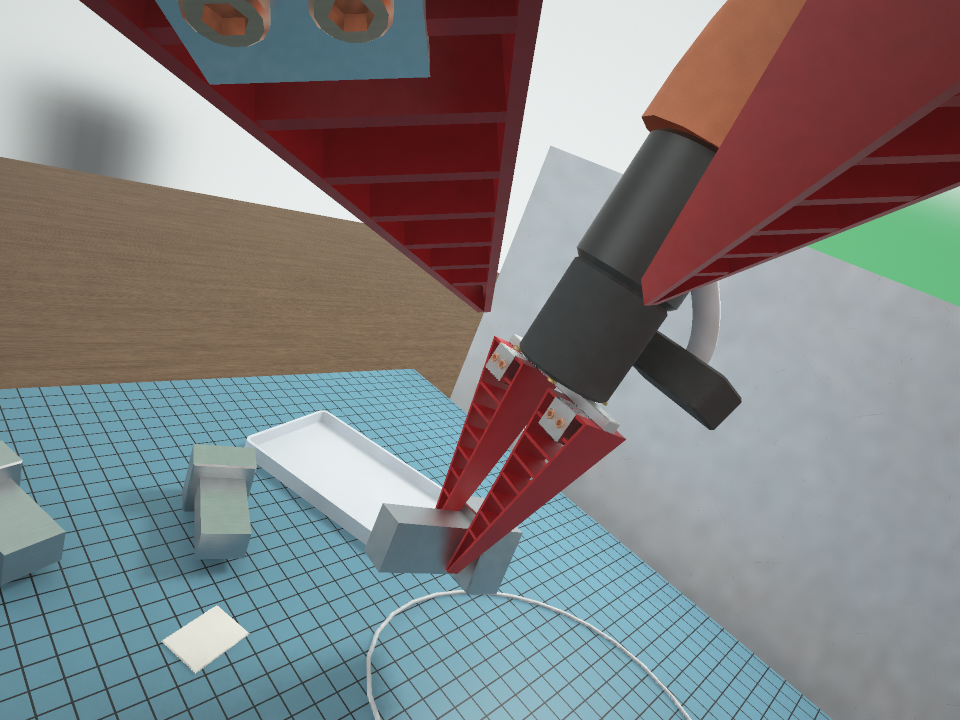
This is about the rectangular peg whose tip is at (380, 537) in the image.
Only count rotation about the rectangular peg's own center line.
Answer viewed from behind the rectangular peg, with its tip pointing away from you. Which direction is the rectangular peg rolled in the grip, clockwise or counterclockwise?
clockwise
